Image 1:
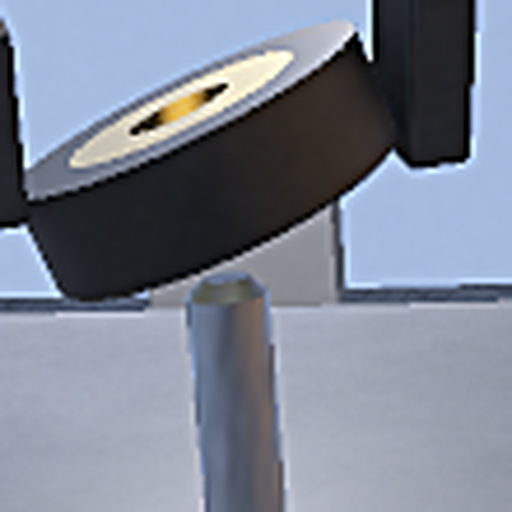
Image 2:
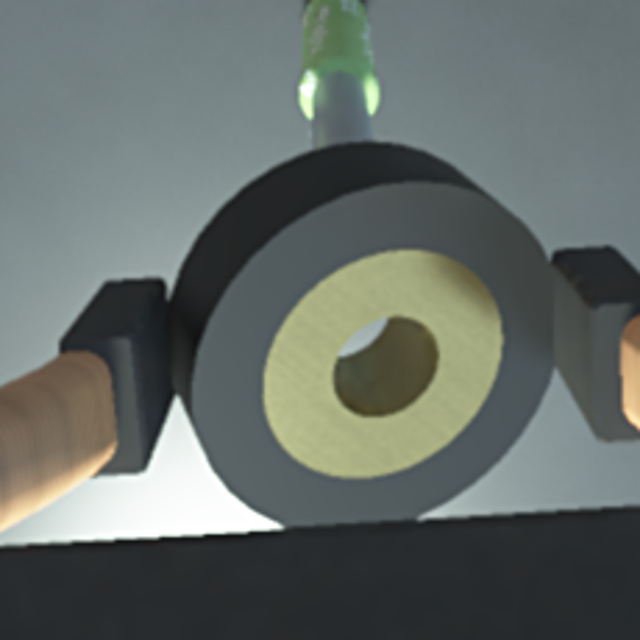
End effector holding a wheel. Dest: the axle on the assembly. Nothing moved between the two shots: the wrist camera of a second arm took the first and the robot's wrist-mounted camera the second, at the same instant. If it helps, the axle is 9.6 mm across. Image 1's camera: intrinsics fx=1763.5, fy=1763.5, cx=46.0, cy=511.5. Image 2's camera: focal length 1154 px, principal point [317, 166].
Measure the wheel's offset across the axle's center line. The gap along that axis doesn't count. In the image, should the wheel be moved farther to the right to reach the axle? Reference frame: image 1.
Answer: No
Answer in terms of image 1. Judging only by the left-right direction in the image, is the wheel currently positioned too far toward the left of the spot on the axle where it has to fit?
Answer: No
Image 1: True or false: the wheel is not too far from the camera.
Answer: False
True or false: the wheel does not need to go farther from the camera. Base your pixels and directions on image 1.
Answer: True
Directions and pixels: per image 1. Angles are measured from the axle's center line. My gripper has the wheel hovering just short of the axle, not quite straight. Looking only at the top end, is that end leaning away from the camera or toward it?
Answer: Toward the camera.
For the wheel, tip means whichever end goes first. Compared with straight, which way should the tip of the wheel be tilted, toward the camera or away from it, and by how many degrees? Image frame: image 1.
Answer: Toward the camera, 3°
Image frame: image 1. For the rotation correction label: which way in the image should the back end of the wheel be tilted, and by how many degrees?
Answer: Right, 19°
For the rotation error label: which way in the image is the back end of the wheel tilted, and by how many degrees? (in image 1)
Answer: Left, 19°
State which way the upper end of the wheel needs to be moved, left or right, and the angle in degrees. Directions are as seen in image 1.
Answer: Right, 19 degrees
